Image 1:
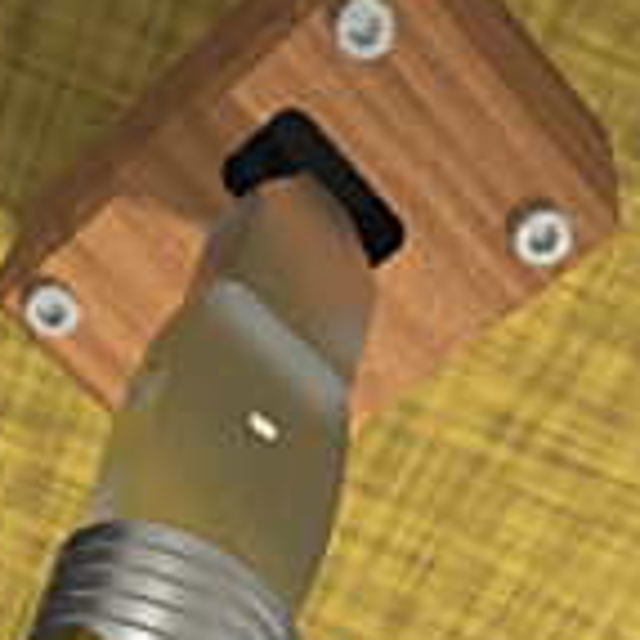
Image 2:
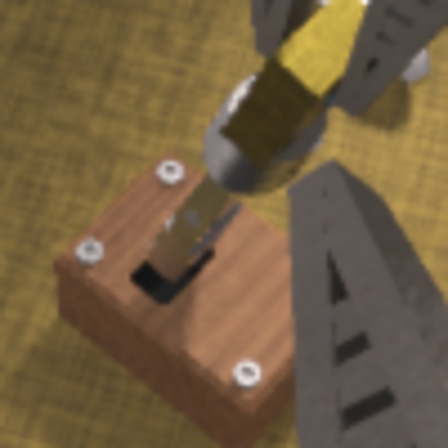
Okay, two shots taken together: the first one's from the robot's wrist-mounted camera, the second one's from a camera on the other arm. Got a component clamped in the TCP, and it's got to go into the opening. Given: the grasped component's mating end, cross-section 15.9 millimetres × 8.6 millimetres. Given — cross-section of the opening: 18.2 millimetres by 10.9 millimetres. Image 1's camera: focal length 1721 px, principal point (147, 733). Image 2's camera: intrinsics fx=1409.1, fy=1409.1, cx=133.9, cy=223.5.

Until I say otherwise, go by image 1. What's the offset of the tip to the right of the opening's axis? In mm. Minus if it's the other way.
0.1
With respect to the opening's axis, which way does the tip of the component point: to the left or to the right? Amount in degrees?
right, 4°
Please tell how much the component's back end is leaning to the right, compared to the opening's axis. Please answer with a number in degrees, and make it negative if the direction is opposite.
-4
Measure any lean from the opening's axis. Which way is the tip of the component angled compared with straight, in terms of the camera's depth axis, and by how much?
Toward the camera, 14°
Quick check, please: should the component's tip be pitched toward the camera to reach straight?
No
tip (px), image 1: (315, 201)
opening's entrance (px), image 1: (313, 204)
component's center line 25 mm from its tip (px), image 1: (260, 368)
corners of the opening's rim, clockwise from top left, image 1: (210, 172), (293, 97), (416, 236), (332, 303)
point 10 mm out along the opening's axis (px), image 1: (305, 246)
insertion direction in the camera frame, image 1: [0.16, -0.63, 0.76]
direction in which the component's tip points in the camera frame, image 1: [0.25, -0.78, 0.58]
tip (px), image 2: (170, 262)
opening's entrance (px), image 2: (173, 265)
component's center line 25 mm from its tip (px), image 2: (205, 214)
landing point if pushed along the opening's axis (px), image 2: (169, 264)
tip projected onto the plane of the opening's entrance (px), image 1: (315, 198)
